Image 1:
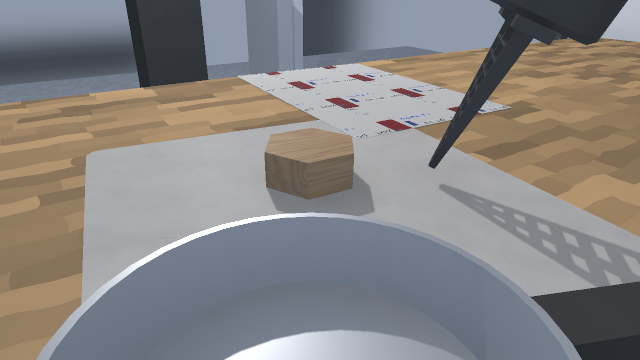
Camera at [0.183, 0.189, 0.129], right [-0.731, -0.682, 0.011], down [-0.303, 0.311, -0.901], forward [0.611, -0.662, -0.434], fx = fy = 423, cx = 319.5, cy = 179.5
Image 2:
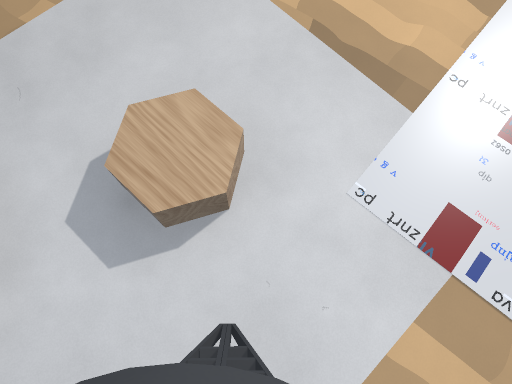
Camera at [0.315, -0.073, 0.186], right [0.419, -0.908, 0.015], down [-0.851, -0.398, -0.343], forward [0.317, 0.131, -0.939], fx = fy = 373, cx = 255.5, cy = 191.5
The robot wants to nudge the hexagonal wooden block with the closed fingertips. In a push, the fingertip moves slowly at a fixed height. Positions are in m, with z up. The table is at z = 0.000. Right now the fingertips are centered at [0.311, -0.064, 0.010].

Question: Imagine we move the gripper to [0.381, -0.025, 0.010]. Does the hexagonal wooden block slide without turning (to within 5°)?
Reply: No

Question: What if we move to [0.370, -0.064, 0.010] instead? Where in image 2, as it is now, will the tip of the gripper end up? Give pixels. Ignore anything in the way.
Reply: [281, 211]

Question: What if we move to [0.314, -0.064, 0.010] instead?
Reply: [230, 322]

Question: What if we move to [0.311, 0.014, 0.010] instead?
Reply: [77, 253]
